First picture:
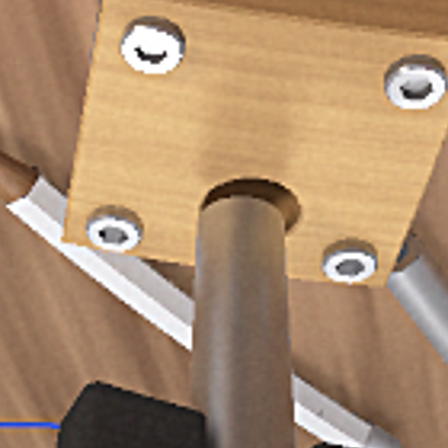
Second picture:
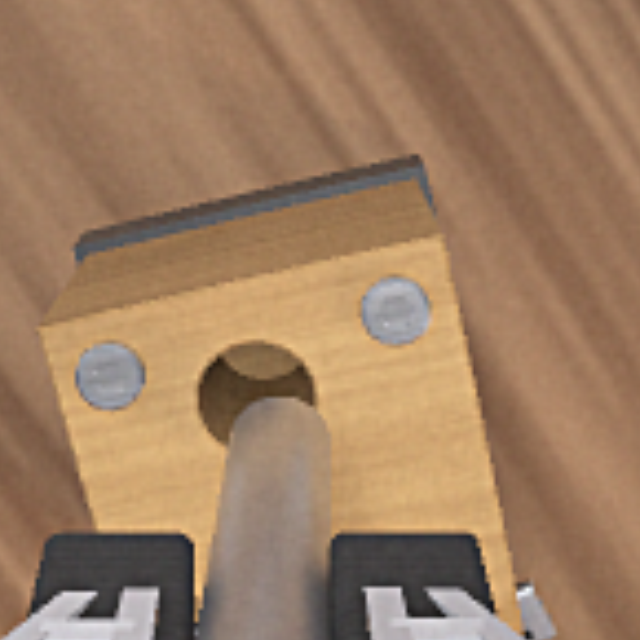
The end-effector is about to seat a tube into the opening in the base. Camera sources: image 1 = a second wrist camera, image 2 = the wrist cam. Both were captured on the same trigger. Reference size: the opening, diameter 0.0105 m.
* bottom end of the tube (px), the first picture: x=240, y=225
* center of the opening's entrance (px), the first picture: x=251, y=212
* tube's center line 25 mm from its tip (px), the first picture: x=241, y=412
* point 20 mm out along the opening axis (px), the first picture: x=246, y=353
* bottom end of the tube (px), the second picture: x=280, y=444
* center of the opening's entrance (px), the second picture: x=256, y=400
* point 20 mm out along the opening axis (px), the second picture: x=249, y=471
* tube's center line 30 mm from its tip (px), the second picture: x=267, y=592
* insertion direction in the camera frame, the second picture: [0.04, -0.37, 0.93]
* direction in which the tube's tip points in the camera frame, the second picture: [0.06, -0.41, 0.91]
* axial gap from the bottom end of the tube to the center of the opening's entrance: 5.1 mm
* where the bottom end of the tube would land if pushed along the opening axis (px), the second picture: x=281, y=427
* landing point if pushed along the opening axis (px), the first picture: x=241, y=192
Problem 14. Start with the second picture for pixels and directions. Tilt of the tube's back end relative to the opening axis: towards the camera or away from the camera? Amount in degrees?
away, 3 deg
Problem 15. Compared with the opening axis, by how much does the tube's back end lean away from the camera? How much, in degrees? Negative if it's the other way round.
3
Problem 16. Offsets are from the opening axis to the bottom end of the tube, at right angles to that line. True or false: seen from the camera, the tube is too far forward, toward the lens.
False
